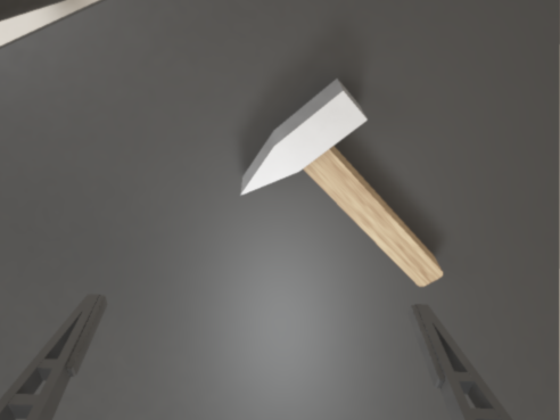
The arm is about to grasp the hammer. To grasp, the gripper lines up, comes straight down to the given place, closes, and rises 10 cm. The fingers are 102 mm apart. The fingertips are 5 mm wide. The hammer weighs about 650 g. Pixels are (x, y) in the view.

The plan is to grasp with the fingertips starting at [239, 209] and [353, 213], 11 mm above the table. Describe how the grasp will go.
A finger hits the hammer on the way in.
